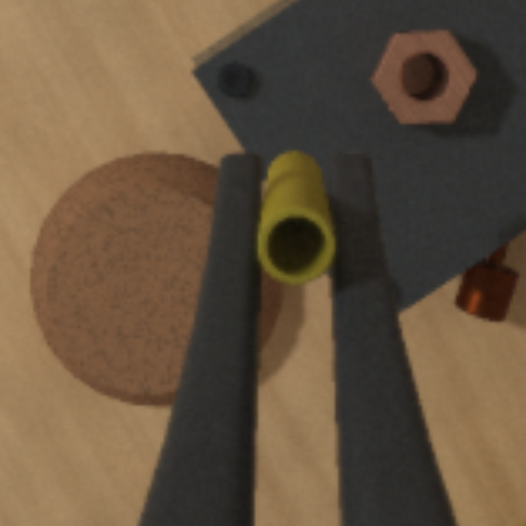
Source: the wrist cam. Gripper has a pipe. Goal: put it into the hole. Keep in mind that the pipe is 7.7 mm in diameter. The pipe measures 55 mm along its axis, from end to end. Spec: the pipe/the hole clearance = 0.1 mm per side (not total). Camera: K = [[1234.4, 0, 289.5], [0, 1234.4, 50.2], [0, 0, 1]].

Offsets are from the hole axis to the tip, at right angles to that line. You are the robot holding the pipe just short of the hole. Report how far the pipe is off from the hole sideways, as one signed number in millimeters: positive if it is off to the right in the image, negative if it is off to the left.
-22 mm

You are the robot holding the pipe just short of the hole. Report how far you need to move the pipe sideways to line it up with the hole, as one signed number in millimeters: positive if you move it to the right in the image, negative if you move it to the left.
+22 mm

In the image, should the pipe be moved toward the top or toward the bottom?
Top

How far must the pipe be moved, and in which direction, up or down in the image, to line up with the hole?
13 mm up

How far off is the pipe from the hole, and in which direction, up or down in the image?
13 mm down
